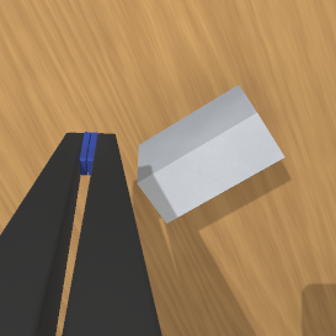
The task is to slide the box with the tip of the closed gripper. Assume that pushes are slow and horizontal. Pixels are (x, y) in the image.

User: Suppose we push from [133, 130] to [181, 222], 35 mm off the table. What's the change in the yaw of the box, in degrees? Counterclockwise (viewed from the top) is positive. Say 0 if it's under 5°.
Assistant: 54
